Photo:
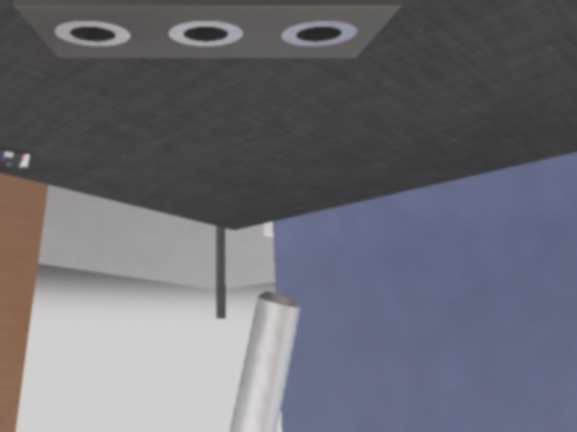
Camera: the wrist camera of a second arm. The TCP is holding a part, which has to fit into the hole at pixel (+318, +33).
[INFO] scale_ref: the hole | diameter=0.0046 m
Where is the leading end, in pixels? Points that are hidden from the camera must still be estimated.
[280, 295]

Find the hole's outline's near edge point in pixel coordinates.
[319, 25]

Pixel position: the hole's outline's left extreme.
[295, 35]

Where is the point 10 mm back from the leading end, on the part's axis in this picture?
[257, 409]

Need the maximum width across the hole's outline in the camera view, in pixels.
46 px

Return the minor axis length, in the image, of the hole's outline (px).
15 px

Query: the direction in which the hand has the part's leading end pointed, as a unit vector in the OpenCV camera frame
[0.23, -0.96, 0.18]

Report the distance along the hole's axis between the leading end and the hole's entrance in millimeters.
25.6 mm

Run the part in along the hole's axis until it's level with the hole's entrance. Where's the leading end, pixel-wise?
[273, 30]

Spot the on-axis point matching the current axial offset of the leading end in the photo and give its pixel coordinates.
[329, 293]

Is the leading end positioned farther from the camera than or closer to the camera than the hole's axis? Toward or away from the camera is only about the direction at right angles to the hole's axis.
closer

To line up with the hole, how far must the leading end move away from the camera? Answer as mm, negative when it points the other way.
+1.8

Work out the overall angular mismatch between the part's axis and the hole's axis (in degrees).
13 degrees
